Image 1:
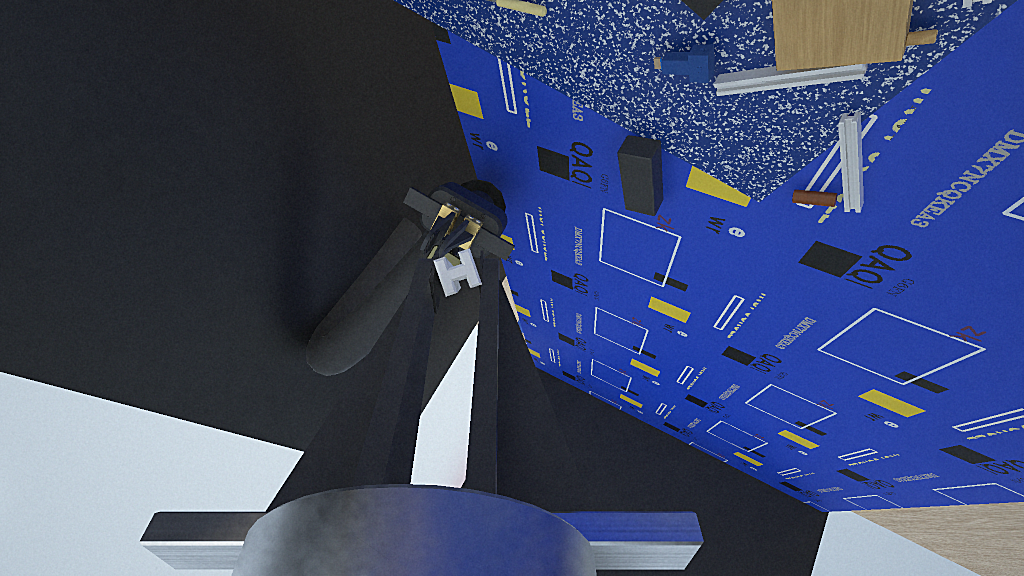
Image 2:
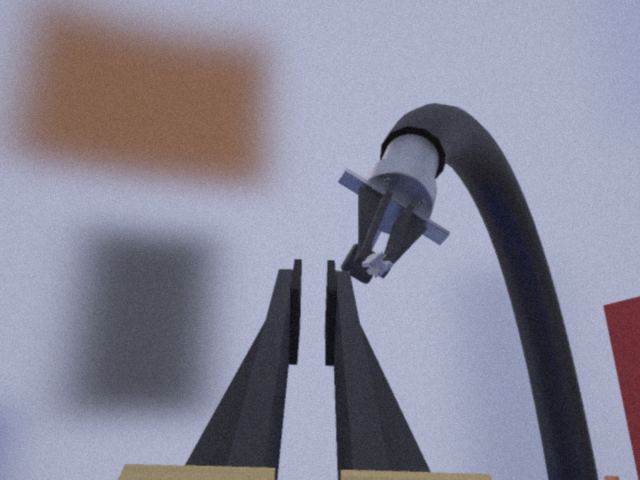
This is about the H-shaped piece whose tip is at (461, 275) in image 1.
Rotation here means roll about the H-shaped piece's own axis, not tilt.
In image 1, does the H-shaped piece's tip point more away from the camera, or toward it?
away
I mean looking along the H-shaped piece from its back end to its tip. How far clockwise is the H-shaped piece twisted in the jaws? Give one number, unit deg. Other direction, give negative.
-19
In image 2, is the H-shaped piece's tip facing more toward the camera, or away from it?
toward
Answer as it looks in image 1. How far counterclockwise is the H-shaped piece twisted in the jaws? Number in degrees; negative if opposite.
+19
